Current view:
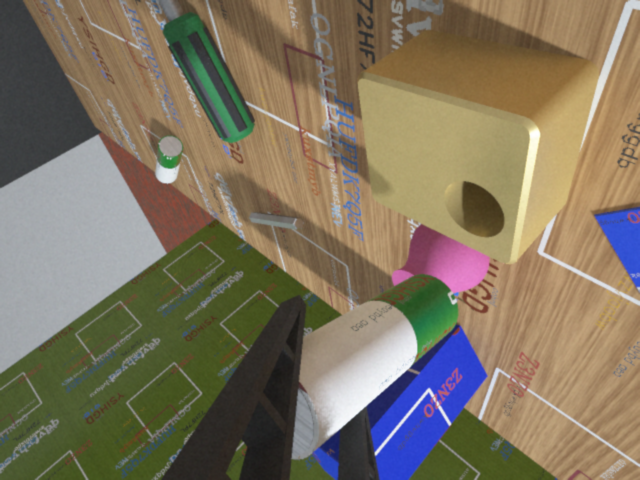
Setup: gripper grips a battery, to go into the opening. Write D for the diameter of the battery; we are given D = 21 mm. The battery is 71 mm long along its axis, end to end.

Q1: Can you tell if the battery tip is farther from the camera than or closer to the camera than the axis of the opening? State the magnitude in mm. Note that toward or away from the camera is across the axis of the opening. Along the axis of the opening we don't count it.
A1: Farther, 17.9 mm

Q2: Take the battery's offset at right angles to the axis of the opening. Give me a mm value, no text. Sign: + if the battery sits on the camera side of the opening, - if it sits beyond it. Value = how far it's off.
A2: -17.9

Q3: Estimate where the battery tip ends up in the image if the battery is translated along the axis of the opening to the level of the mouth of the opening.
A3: (473,255)

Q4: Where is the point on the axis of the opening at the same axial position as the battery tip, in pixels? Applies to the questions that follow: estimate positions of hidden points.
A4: (421,261)

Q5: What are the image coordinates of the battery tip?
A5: (427,305)

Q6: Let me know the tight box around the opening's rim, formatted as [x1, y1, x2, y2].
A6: [444, 181, 504, 237]

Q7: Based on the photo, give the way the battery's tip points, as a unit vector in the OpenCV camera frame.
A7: [0.61, -0.19, 0.77]

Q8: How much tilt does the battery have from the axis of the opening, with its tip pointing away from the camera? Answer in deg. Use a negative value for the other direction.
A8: 30

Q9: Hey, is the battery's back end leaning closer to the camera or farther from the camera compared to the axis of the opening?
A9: Closer

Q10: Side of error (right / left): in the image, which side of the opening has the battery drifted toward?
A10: Right

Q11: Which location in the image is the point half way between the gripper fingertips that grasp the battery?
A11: (324,351)

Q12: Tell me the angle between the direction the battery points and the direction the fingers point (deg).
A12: 36°

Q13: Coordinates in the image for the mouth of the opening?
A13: (473,209)

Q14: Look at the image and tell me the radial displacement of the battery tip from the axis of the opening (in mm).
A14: 20.6 mm
